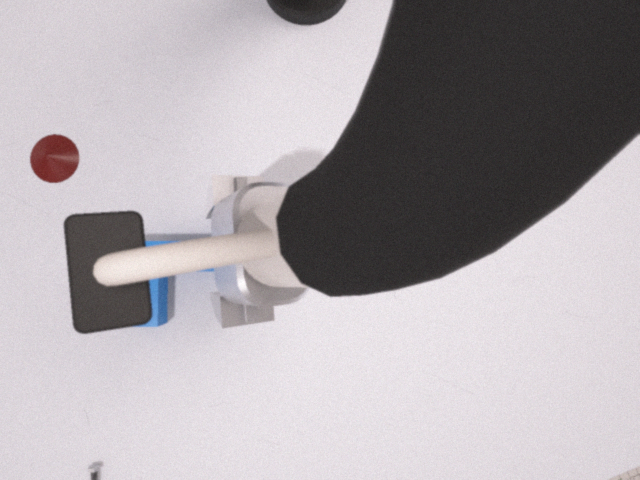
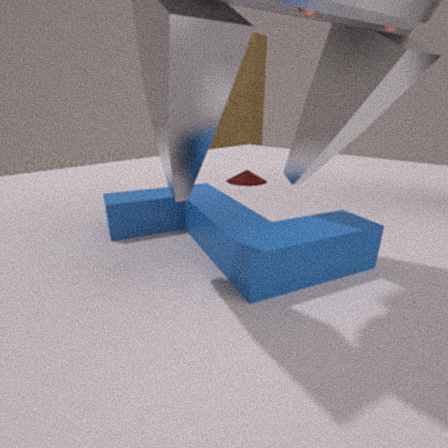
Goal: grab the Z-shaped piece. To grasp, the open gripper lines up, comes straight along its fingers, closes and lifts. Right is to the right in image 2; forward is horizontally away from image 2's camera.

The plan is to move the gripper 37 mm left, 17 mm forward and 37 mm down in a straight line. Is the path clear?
No.
